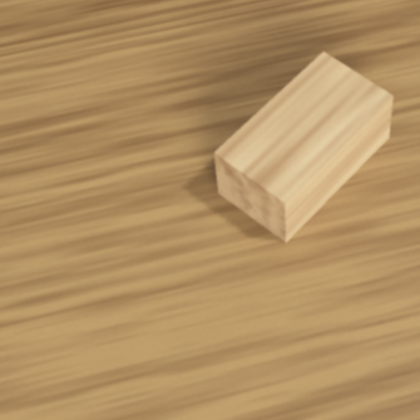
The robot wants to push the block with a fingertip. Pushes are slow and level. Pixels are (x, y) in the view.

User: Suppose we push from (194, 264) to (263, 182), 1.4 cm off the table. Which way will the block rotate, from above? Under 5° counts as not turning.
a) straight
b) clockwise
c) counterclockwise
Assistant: a
